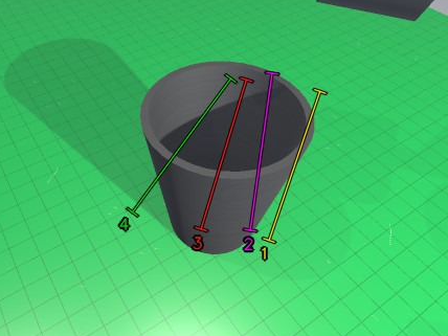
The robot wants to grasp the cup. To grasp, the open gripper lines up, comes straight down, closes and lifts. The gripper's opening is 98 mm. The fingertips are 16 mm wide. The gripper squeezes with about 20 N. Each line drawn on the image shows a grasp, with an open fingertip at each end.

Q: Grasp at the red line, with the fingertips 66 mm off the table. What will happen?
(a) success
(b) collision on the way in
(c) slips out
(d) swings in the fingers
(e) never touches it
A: a
